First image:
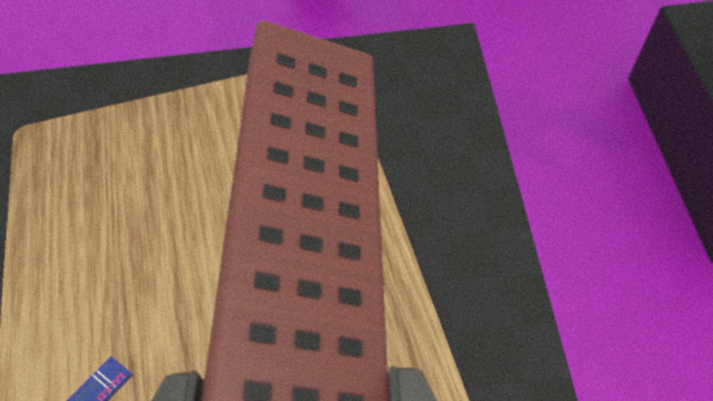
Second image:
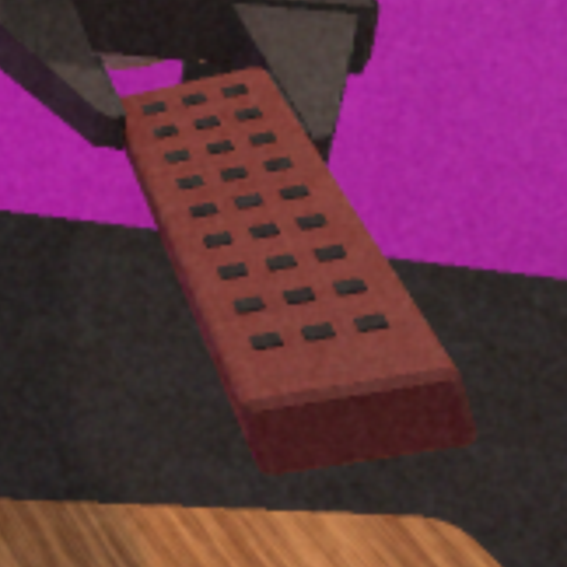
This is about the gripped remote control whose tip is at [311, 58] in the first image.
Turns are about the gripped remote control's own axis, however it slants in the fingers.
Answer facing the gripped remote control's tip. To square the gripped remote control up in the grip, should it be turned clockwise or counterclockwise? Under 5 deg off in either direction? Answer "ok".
Clockwise
